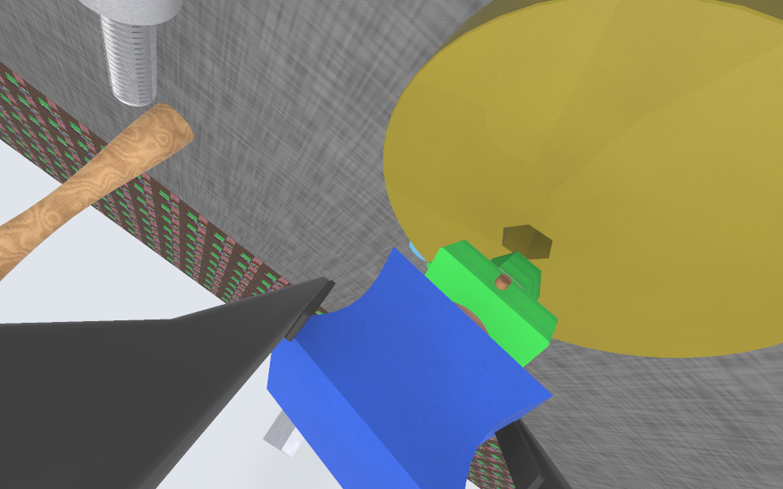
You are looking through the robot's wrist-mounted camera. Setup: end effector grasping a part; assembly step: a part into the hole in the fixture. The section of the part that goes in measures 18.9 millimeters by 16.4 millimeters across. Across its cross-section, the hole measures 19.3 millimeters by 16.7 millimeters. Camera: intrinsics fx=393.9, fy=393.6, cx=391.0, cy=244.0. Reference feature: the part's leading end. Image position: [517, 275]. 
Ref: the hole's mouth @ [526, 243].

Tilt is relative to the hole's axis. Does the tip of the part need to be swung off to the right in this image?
No.
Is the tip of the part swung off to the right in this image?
Yes.
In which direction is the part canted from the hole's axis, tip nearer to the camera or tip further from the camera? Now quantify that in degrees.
17 degrees further
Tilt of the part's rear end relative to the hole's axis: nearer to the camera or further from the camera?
nearer
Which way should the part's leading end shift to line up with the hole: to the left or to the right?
left
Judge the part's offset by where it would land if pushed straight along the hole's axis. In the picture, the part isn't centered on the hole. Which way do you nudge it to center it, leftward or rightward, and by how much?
Leftward, 1.4 mm
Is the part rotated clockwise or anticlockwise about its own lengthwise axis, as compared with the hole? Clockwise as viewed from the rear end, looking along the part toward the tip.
anticlockwise
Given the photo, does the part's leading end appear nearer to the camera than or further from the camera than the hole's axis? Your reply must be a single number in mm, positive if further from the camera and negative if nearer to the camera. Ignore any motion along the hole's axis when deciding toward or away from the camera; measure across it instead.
-1.9
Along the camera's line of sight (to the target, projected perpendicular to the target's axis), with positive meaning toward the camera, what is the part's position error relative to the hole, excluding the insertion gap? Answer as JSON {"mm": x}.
{"mm": 1.9}
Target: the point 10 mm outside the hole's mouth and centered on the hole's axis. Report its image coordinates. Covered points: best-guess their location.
[517, 264]
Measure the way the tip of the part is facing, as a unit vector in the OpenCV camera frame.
[0.67, -0.40, 0.63]
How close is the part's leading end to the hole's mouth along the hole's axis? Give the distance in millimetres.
16.0 mm
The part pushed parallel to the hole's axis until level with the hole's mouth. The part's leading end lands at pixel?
[531, 241]
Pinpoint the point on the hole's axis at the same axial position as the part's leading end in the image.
[511, 277]
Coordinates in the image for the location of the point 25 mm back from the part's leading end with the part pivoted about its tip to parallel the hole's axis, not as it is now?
[490, 340]
